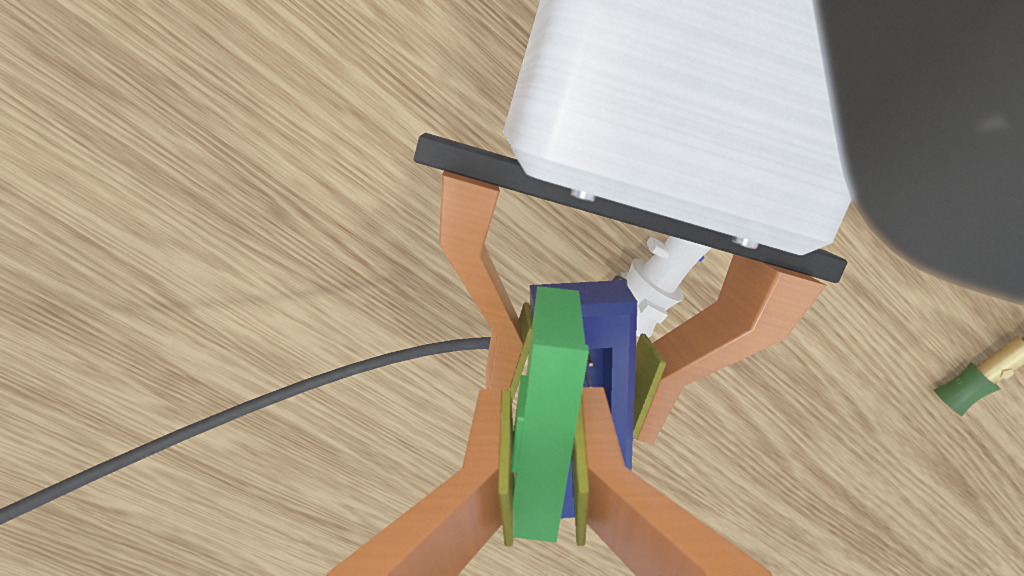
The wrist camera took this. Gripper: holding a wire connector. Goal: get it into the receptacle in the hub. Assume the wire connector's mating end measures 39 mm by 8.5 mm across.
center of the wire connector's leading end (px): (546, 371)
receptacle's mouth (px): (591, 425)
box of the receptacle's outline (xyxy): [572, 347, 612, 497]
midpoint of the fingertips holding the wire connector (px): (541, 418)
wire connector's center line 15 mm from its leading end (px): (546, 410)
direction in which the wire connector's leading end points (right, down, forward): [0.05, -0.37, 0.93]
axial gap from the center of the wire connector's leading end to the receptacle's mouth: 4 mm
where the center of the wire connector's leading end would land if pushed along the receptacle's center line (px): (544, 362)
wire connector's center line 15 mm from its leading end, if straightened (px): (554, 408)
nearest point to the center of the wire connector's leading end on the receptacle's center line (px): (594, 435)
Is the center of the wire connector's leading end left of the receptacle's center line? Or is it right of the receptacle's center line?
left
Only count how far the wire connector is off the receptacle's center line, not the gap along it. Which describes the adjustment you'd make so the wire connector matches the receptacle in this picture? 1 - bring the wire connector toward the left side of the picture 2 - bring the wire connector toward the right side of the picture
2
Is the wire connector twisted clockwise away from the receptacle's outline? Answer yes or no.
Yes
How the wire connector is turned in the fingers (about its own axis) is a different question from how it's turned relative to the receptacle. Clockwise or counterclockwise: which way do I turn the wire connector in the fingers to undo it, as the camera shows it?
counterclockwise
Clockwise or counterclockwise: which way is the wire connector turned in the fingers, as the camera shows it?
clockwise
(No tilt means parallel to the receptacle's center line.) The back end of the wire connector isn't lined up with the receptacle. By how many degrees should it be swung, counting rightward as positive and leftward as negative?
+6°
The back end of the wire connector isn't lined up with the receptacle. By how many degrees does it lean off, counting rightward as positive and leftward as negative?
-6°
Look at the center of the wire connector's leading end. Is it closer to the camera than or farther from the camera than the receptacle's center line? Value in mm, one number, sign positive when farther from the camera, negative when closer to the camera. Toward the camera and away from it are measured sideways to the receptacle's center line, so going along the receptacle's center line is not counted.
-19
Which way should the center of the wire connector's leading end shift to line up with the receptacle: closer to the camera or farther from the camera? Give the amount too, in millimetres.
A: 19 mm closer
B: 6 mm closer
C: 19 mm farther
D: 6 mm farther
C
